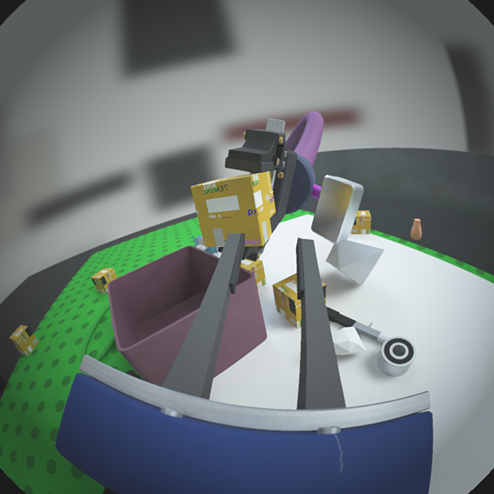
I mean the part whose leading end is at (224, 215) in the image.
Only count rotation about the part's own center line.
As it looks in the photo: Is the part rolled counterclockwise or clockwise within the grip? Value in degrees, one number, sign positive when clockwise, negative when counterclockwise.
-19

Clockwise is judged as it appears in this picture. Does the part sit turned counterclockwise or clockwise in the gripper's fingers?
Counterclockwise
